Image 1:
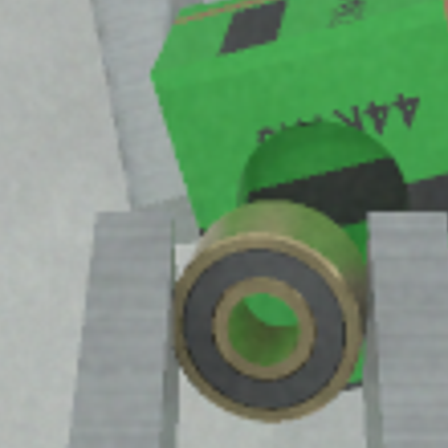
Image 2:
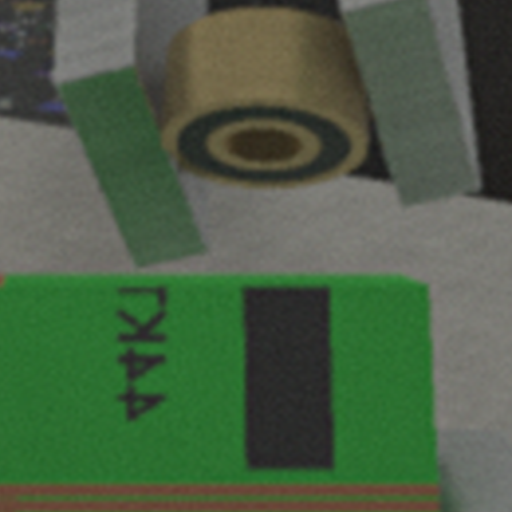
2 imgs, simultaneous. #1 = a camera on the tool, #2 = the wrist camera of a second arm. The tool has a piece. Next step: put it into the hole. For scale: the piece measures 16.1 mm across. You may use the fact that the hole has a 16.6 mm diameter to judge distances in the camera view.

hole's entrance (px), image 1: [322, 203]
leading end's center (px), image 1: [278, 291]
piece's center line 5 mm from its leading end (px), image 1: [268, 316]
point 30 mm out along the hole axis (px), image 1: [297, 360]
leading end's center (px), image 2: [263, 145]
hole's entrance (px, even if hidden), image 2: [234, 362]
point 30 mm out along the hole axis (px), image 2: [229, 20]
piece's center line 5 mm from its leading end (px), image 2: [266, 87]
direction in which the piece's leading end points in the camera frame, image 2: [-0.05, 0.96, -0.27]
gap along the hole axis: 18.3 mm
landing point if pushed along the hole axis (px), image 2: [267, 359]
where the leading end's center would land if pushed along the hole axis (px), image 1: [296, 203]

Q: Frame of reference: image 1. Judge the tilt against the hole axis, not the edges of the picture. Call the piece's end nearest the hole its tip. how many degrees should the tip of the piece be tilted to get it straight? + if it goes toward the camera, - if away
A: +3°

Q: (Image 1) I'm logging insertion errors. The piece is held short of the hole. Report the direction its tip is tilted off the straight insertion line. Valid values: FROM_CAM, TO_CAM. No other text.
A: FROM_CAM

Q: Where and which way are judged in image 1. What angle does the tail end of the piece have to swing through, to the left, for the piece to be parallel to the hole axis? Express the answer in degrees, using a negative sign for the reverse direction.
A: -5

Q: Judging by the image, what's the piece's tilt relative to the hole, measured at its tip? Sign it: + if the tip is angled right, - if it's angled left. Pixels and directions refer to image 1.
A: 5°

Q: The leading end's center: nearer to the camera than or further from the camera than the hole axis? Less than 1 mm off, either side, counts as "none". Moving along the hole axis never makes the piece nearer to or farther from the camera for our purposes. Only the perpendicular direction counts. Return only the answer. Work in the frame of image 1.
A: none

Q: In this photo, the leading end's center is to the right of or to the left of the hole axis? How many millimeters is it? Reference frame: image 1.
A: 2.5 mm left

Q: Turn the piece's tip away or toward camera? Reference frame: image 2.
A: toward

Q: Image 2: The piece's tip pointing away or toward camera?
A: away

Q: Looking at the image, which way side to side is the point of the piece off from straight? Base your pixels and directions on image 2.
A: Left

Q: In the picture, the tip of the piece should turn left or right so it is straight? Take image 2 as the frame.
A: right

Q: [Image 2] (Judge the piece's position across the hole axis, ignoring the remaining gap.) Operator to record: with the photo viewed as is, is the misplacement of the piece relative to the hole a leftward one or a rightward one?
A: Rightward

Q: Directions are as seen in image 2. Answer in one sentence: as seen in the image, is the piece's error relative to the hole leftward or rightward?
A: Its error is rightward.
